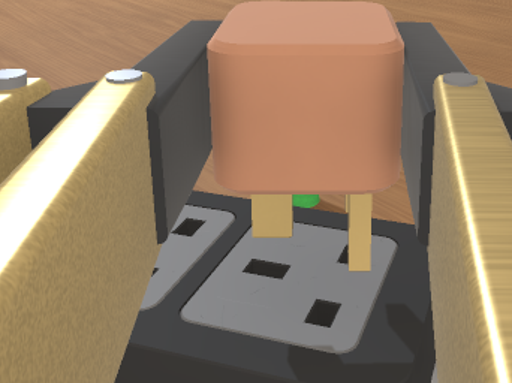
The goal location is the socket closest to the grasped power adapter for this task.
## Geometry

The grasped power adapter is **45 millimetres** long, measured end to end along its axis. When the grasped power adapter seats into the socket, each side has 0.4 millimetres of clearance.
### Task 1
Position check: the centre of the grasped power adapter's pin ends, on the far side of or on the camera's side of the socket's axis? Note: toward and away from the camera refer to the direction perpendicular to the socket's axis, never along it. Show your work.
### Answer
Tip at (309, 233), socket at (298, 274)
Gap along the axis ≈ 14.7 mm
Pushed straight in, it lands at (310, 295)
Its miss has a component of 21.0 px towards the camera
Scale that way ≈ 2.76 px/mm
Offset = 21.0 / 2.76 = 7.6 mm
Answer: camera's side
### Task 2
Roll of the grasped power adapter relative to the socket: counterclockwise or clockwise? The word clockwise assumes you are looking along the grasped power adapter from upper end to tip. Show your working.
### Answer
Across its tip, its midline runs from (253, 234) to (365, 233)
Matched to the socket, that would run from (258, 225) to (364, 242)
So it's rolled about 18° counterclockwise
Answer: counterclockwise
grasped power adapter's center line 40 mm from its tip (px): (308, 44)
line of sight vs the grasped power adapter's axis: 59°
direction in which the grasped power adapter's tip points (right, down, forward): [-0.01, 0.96, 0.29]
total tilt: 0°
